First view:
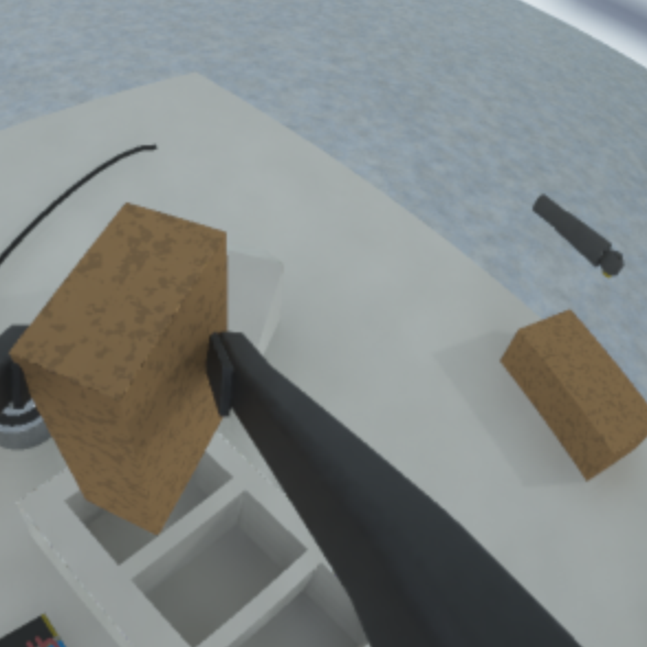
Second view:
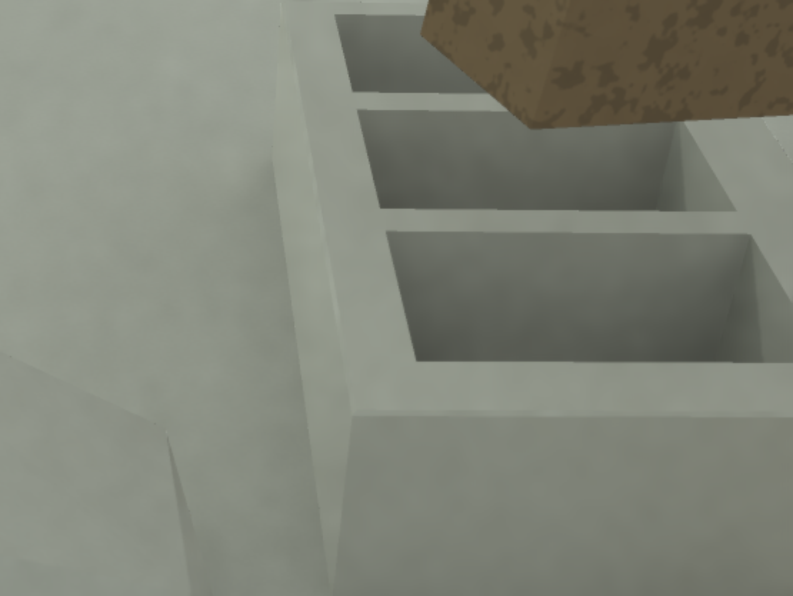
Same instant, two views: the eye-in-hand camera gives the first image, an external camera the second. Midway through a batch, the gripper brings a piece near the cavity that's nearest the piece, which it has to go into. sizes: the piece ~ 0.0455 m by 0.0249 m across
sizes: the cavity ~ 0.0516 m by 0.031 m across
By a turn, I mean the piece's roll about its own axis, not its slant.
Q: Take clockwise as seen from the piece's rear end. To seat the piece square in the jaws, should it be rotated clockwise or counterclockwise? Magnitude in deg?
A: 28 degrees counterclockwise
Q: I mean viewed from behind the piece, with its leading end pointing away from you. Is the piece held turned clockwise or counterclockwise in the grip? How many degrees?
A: 28 degrees clockwise
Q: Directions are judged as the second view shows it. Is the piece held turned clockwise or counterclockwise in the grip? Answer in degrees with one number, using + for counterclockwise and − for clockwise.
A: -28
